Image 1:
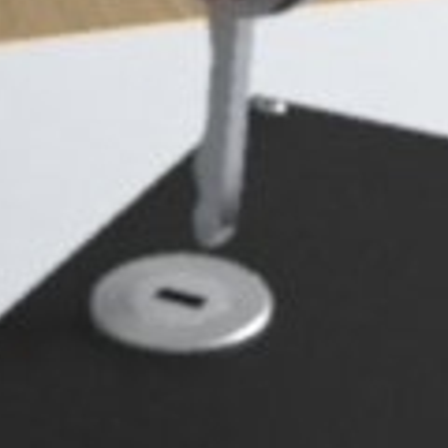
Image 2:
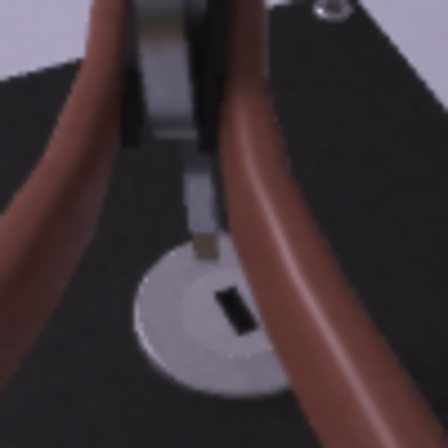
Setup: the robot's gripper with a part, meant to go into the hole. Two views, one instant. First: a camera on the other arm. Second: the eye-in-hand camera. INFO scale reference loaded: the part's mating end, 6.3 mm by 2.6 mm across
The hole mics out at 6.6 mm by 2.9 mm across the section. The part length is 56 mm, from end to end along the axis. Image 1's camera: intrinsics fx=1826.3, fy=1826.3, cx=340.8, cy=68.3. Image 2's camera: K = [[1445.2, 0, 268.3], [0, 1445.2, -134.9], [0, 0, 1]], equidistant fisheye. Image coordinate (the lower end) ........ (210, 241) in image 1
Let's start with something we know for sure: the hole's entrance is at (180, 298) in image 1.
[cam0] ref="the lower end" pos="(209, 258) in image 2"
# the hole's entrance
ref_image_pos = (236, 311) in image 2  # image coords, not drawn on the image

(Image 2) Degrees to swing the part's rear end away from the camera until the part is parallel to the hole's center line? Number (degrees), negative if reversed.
+4

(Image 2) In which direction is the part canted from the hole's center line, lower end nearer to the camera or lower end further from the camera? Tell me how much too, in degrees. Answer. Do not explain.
further, 4°

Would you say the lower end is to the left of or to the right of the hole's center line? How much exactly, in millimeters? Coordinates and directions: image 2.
left, 3.6 mm

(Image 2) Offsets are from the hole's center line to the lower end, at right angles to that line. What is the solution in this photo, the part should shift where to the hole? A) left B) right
B

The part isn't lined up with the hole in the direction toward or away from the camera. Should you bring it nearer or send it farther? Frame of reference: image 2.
Nearer

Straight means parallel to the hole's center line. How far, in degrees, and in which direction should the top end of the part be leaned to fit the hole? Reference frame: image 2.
7° to the right

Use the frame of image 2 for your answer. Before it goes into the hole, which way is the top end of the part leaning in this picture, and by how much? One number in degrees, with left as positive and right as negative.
7°

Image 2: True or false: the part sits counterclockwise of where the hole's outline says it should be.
False.

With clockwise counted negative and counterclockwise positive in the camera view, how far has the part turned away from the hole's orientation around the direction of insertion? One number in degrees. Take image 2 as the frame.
-28°
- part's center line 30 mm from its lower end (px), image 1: (231, 8)
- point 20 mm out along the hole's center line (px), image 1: (181, 155)
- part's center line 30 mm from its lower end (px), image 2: (186, 73)
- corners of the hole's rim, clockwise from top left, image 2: (211, 293), (234, 285), (261, 328), (238, 337)
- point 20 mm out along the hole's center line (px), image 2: (251, 195)
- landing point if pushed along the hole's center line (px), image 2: (205, 299)
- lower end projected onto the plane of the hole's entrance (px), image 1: (210, 294)
